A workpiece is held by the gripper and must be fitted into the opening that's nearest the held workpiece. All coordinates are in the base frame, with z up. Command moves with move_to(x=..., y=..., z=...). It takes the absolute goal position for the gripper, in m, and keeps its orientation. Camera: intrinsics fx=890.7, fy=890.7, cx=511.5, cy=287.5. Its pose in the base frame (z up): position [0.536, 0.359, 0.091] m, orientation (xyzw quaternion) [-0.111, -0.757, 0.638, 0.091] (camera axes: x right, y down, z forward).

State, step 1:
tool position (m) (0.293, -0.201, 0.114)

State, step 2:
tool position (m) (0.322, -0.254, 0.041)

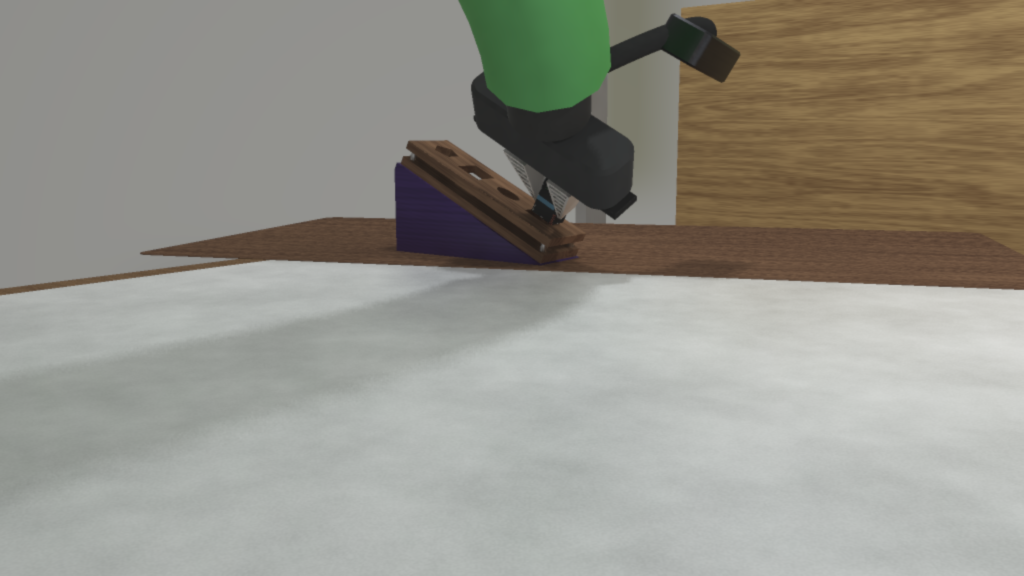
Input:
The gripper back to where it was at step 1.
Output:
move_to(x=0.293, y=-0.201, z=0.114)
